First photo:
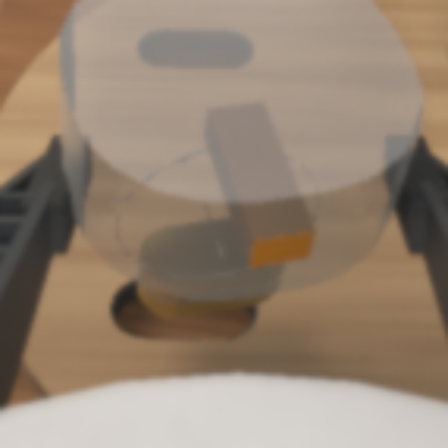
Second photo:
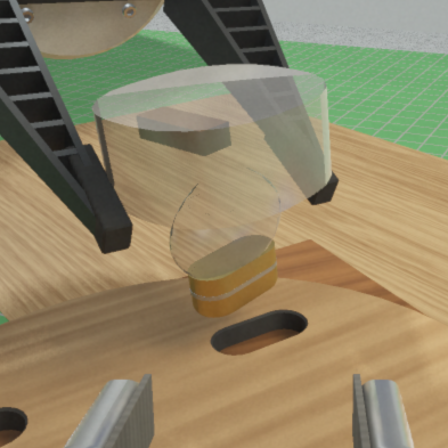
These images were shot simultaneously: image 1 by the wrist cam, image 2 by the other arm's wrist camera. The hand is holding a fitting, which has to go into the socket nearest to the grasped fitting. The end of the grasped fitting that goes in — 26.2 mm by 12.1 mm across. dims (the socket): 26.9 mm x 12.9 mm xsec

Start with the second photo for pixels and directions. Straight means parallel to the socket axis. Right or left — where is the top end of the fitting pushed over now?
It is pushed over to the left.
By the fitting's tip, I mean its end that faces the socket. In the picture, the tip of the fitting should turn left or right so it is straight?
left
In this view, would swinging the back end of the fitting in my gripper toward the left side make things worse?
Yes
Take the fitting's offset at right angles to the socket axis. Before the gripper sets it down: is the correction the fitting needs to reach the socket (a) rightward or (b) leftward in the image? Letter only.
a
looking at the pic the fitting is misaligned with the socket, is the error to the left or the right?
to the left
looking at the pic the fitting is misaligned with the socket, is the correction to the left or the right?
to the right
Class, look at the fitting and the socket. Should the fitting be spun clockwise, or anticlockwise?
clockwise
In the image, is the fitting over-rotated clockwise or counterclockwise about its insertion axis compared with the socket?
counterclockwise
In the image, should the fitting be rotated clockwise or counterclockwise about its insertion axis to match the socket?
clockwise
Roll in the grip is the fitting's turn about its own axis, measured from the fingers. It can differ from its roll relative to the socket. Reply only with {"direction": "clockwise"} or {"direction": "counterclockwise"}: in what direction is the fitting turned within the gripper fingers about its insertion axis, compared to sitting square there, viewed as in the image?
{"direction": "counterclockwise"}
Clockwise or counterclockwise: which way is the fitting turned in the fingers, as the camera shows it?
counterclockwise
